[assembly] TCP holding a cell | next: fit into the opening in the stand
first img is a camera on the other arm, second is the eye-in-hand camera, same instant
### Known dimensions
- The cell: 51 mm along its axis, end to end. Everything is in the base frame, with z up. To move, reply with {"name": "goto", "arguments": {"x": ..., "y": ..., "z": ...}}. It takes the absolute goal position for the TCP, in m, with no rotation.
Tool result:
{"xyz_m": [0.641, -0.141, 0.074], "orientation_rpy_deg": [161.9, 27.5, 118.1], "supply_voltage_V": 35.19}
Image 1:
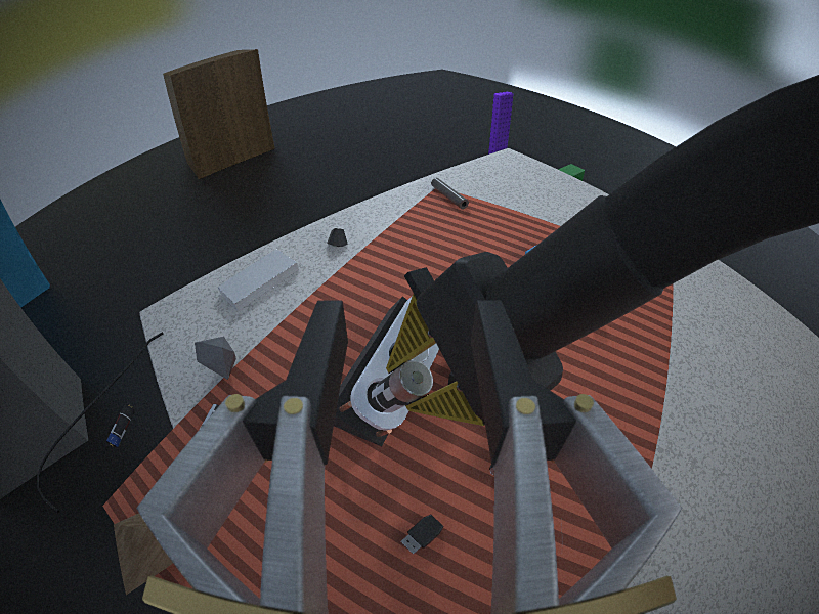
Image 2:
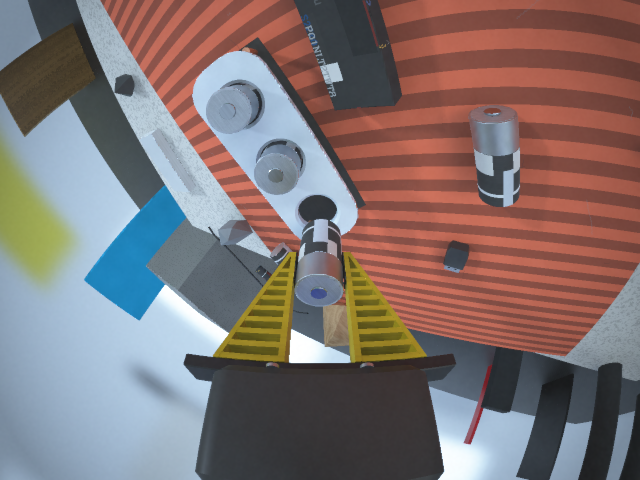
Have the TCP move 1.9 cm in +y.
{"name": "goto", "arguments": {"x": 0.641, "y": -0.122, "z": 0.074}}
